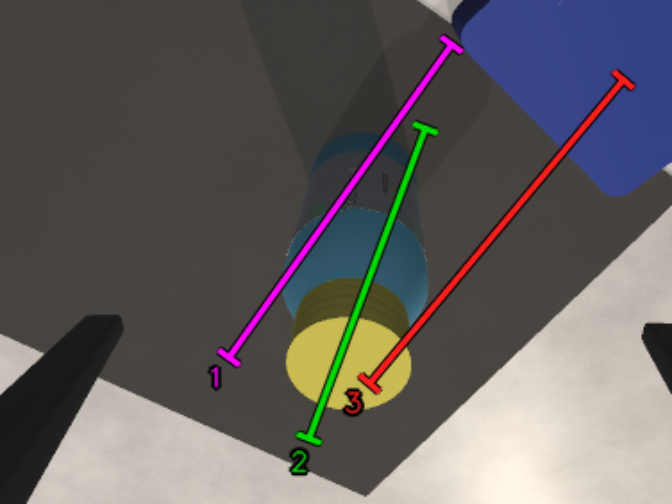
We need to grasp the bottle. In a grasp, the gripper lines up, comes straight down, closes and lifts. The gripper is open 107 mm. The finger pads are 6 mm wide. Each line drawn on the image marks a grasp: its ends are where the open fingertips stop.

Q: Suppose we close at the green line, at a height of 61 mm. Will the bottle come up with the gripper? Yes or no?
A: Yes
